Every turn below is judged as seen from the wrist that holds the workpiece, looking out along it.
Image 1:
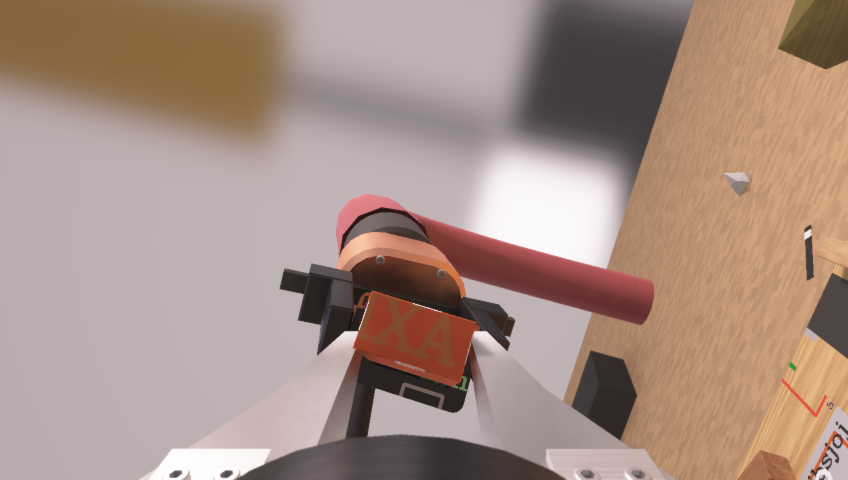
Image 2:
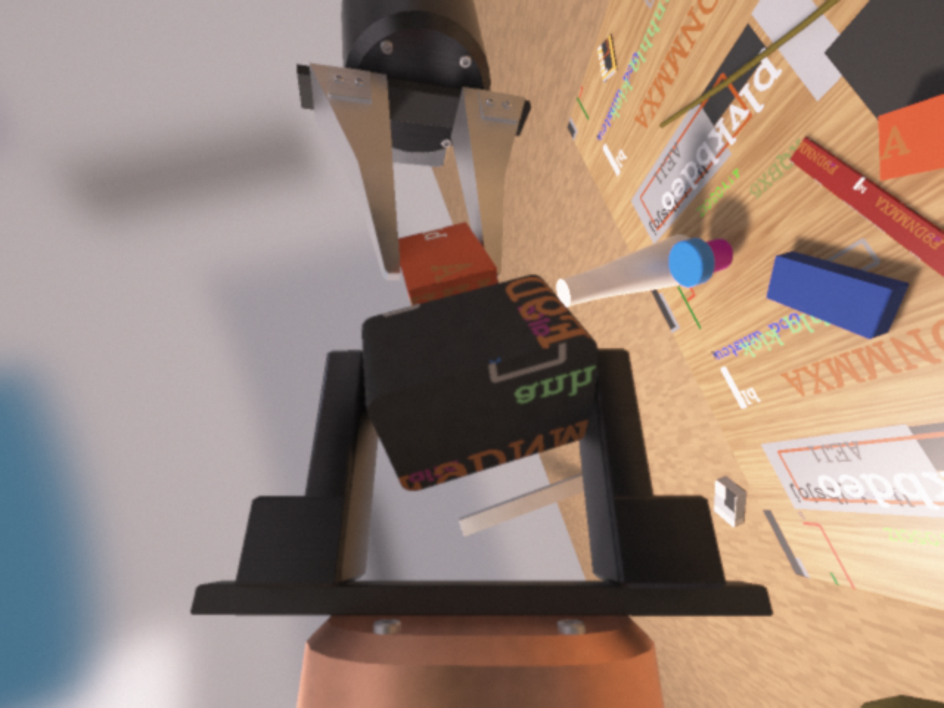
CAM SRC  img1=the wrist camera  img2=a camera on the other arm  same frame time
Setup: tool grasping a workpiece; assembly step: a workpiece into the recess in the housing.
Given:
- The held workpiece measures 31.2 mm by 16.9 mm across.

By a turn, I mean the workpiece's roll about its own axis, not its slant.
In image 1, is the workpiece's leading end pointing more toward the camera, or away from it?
Away
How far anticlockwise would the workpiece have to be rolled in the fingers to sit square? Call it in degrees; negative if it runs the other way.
17
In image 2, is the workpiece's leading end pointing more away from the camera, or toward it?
Toward
